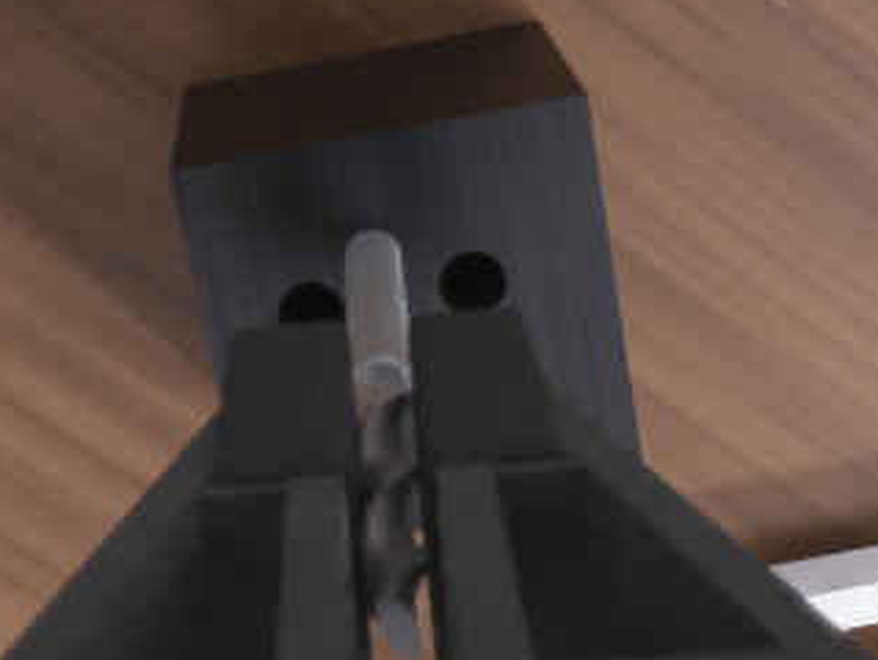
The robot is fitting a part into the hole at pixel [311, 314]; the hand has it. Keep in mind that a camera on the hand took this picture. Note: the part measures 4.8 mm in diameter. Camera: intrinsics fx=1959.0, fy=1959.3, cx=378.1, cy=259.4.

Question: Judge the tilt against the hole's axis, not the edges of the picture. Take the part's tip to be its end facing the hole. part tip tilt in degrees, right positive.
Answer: 2
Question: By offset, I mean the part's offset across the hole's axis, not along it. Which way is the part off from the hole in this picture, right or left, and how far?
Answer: Right, 6.0 mm
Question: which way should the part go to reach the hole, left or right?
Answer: left
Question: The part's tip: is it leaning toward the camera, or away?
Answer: toward
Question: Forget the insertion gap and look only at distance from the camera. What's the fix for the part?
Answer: Move it away from the camera.
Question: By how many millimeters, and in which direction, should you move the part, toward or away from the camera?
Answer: 5.2 mm away from the camera
